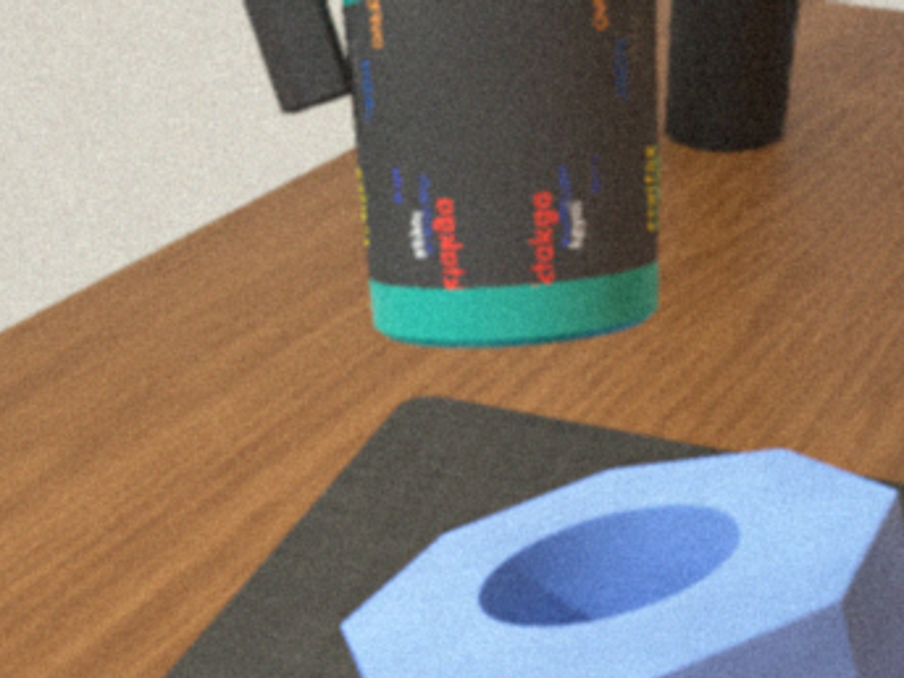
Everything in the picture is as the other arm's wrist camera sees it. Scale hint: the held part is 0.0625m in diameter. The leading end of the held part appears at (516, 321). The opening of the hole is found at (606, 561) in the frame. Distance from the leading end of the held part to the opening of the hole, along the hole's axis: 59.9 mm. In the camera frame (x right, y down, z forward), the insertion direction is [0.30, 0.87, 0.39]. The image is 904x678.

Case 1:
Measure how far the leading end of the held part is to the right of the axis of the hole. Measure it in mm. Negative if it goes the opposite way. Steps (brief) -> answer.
Leading end at (516, 321), hole at (606, 561)
Gap along the axis ≈ 59.9 mm
Pushed straight in, it lands at (587, 564)
Its miss has a component of 18.6 px to the left
Scale that way ≈ 4.21 px/mm
Offset = 18.6 / 4.21 = 4.4 mm
So: -4.4
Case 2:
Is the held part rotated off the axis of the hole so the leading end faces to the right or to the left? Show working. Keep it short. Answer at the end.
Leading end at (516, 321)
50 mm back along its center line: (502, 72)
If it were straight, that would be at (446, 84)
The difference has a component of 57.5 px to the right
At about 4.94 px/mm, that's 57.5 / 4.94 = 11.6 mm
Its tail end leans asin(11.6 / 50) = 13° that way, so its leading end points to the left
So: left
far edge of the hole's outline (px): (592, 518)
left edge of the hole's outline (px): (477, 599)
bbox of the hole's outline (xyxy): [477, 504, 740, 627]
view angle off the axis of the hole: 68°
